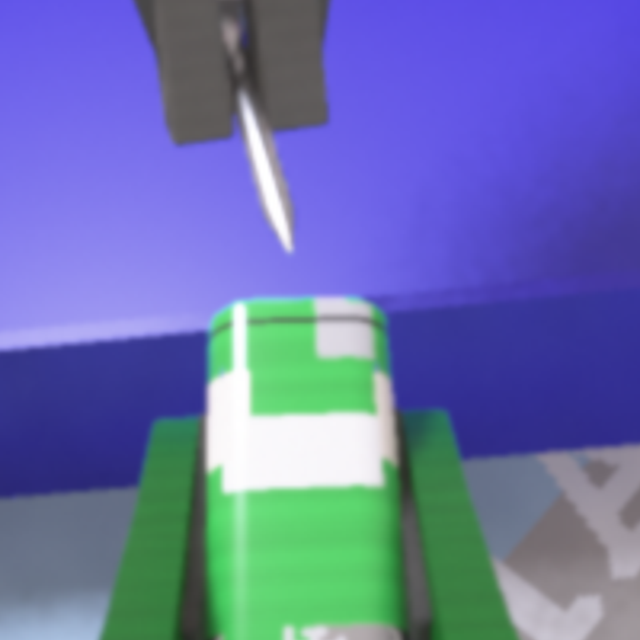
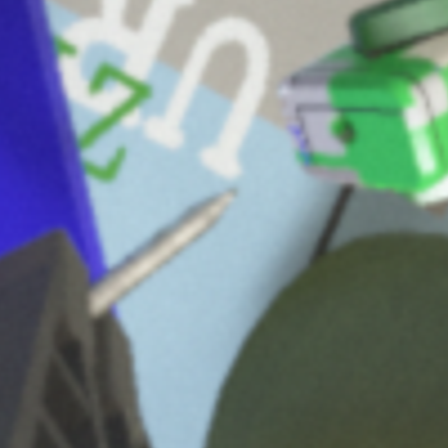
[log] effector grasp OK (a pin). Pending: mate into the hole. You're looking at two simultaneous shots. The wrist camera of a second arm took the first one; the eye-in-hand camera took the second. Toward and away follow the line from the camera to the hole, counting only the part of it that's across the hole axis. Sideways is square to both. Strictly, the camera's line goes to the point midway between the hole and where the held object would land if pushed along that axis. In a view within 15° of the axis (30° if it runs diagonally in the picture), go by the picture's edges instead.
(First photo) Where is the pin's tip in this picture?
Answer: (290, 252)
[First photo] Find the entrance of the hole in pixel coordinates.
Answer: (308, 359)
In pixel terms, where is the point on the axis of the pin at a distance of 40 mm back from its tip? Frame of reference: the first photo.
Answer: (223, 18)
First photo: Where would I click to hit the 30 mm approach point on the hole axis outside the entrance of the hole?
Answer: (299, 109)
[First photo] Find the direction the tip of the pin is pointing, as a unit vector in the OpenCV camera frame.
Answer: [0.24, 0.72, -0.66]
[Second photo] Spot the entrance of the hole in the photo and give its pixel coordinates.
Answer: (342, 129)
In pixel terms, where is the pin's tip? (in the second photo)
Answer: (237, 188)
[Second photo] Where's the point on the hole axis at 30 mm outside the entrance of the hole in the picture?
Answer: (166, 238)
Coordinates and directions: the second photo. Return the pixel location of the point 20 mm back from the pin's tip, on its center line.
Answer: (112, 286)
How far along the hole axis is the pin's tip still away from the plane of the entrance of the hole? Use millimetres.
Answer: 14.9 mm
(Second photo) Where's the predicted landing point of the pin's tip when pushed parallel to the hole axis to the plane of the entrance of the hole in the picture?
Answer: (319, 137)
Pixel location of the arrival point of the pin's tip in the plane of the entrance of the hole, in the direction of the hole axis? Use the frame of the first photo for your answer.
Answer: (294, 382)
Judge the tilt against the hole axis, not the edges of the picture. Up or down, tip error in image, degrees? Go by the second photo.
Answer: Up 5.8°
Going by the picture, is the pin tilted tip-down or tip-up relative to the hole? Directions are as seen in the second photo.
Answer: tip-up
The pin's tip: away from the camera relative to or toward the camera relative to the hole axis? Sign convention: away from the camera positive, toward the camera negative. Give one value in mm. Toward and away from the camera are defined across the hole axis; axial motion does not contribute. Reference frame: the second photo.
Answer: 4.6
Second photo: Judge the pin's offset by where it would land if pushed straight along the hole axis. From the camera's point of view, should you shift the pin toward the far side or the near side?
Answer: The near side
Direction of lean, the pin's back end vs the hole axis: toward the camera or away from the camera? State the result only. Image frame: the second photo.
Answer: away
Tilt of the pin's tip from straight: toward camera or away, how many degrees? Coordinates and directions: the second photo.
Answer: Toward, 12.8°
